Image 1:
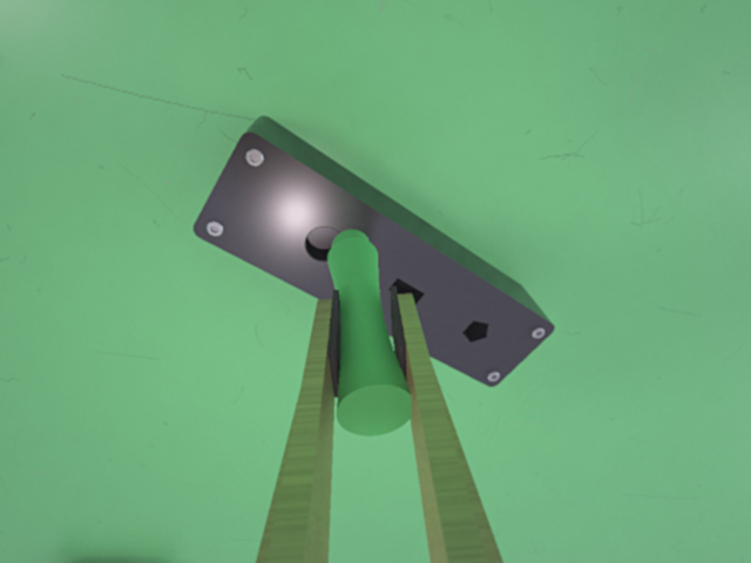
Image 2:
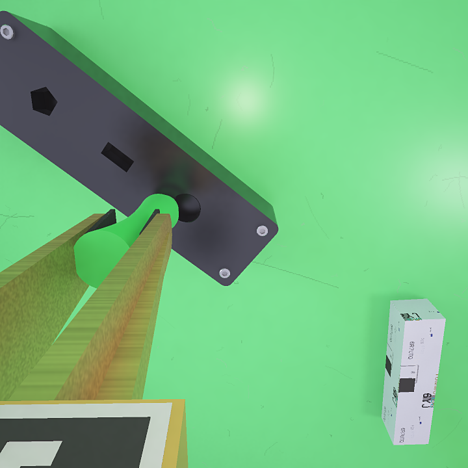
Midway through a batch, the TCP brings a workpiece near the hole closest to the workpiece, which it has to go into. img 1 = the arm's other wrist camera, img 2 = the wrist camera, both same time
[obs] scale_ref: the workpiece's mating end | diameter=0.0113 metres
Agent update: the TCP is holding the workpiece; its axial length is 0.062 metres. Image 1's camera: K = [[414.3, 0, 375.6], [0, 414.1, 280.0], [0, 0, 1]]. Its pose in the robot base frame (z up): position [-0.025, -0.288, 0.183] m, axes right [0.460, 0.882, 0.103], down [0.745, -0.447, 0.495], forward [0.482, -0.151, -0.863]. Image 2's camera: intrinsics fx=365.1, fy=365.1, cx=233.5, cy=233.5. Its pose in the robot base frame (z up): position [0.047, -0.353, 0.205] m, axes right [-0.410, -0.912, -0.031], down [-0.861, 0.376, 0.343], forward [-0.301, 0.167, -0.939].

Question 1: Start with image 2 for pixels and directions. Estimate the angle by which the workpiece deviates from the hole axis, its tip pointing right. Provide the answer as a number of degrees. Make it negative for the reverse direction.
1
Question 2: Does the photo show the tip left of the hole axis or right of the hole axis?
Left
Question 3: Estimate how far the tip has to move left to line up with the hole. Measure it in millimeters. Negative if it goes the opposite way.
-8
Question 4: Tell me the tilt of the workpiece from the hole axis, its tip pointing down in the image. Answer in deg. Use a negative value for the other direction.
5
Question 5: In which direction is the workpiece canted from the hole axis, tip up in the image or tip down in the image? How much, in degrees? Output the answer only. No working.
Down, 5°
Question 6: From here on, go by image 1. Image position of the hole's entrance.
(324, 244)
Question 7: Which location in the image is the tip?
(350, 243)
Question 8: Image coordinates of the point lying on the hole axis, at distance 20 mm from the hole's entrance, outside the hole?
(324, 277)
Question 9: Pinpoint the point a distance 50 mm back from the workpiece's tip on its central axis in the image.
(368, 364)
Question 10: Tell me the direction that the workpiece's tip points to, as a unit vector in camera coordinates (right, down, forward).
[-0.12, -0.57, 0.82]
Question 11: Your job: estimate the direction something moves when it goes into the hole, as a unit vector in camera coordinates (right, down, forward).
[-0.10, -0.49, 0.86]
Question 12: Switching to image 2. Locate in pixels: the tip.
(165, 208)
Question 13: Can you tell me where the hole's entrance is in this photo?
(185, 208)
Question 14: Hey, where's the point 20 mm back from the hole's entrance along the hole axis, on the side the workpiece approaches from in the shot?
(176, 224)
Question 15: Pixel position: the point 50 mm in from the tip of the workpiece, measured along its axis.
(120, 245)
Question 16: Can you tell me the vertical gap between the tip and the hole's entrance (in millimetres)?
1 mm
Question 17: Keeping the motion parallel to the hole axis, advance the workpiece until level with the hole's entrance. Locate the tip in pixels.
(165, 207)
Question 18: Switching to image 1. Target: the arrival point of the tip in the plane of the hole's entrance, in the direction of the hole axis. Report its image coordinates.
(350, 242)
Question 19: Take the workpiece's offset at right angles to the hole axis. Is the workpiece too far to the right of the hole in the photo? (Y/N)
Y
